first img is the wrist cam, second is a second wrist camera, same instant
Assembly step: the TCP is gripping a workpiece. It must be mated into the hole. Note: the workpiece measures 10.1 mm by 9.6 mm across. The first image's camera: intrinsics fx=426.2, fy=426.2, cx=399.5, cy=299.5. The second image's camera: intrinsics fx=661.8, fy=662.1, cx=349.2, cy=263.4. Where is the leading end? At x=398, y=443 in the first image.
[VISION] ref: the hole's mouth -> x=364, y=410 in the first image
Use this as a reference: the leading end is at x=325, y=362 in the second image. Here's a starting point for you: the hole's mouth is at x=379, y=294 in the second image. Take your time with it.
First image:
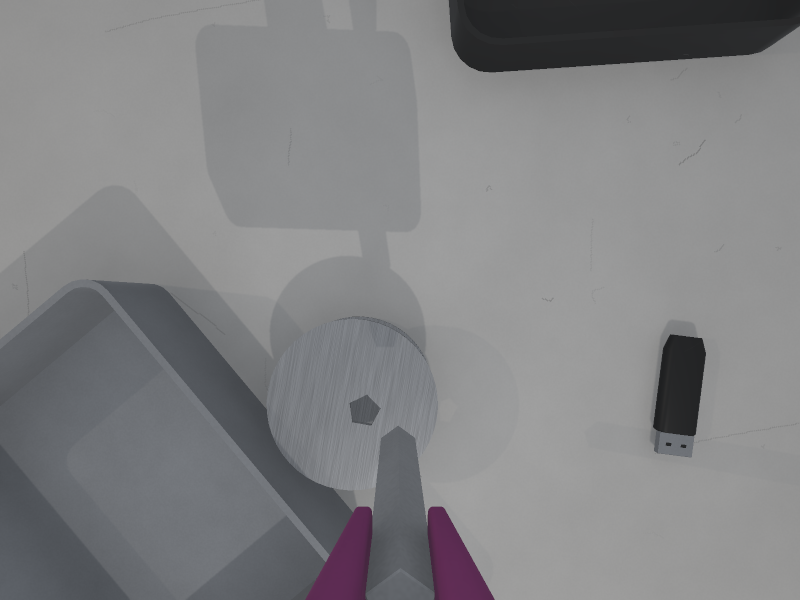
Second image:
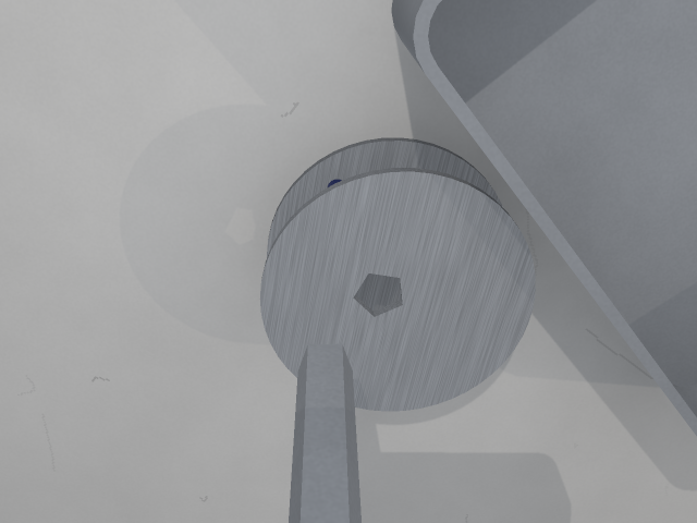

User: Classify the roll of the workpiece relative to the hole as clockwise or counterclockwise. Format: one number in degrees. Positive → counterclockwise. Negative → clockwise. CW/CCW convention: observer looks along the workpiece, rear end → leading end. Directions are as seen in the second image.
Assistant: 10

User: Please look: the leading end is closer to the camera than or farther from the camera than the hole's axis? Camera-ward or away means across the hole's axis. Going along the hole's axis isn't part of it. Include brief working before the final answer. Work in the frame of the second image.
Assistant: The second image: leading end at x=325, y=362, hole at x=379, y=294
The first image: leading end at x=398, y=443, hole at x=364, y=410
Let g be the gap along the axis, d the offset away from the second image's camera, and s the offset to the right in the second image
s ≈ -12.3 mm
In the second image it looks 10.8 mm out along the axis: 0.5 g + 0.86 d + 0.07 s = 10.8
In the first image it looks 5.8 mm out along the axis: 0.26 g - 0.89 d + 0.38 s = 5.8
Solving: g = 29.0 mm, d = -3.3 mm
Answer: closer

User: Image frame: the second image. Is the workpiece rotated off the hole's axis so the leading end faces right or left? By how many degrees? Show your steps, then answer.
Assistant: Leading end at x=325, y=362
30 mm back along its center line: x=325, y=485
If it were straight, that would be at x=327, y=485
The difference has a component of 1.9 px left
At about 6.95 px/mm, that's 1.9 / 6.95 = 0.3 mm
Its rear end leans asin(0.3 / 30) = 1° that way, so its leading end points right
Answer: right, 1 deg
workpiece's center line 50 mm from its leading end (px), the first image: x=399, y=537
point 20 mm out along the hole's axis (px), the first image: x=358, y=427
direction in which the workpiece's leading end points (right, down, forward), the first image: [-0.01, 0.00, 1.00]
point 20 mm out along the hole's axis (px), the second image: x=388, y=344
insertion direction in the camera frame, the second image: [-0.04, -0.46, 0.89]
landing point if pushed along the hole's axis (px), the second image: x=324, y=286
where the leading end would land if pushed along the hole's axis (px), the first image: x=398, y=416

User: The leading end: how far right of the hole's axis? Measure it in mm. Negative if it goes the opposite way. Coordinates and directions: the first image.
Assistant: 12.7

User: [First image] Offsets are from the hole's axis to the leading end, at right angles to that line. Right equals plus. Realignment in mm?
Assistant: -12.7 mm
